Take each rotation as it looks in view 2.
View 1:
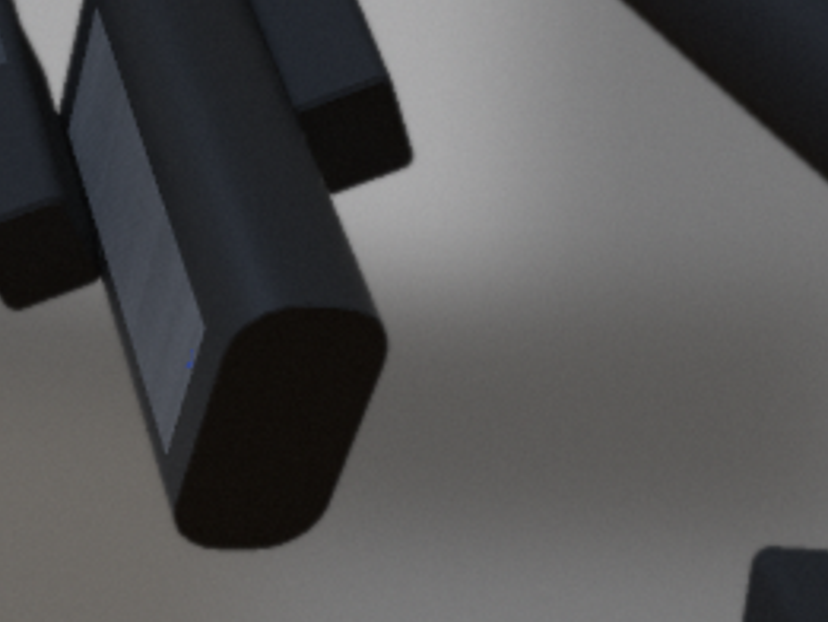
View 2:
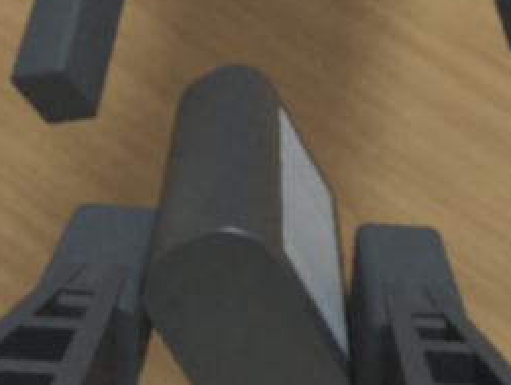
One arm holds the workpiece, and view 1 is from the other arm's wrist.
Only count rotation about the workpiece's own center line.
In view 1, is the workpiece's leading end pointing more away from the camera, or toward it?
Toward
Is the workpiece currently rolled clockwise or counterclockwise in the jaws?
Counterclockwise
